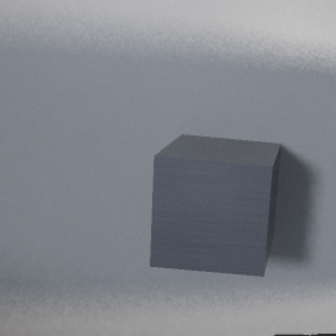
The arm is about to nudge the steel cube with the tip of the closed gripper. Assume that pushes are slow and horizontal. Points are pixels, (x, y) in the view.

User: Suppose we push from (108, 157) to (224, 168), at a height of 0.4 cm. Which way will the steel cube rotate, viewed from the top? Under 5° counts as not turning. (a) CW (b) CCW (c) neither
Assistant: a
